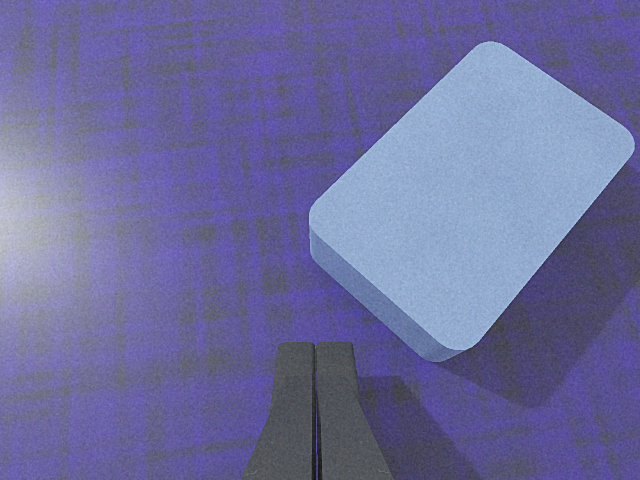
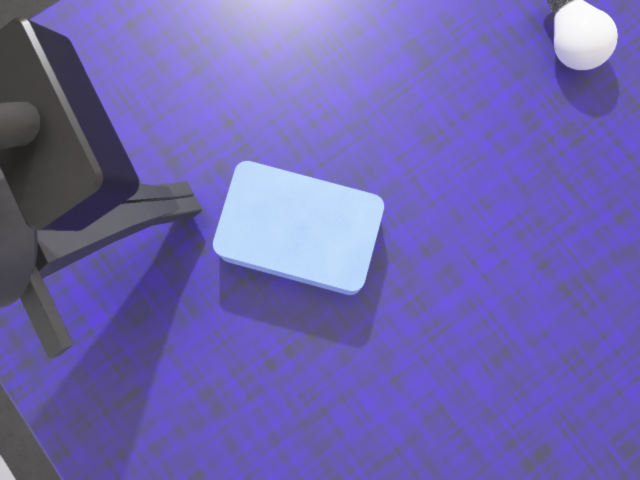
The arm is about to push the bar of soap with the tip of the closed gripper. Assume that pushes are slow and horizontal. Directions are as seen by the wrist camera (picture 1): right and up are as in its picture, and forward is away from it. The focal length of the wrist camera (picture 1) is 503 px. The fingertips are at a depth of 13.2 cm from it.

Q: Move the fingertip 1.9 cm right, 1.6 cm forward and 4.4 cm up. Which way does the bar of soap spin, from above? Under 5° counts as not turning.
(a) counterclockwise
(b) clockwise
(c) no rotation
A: b
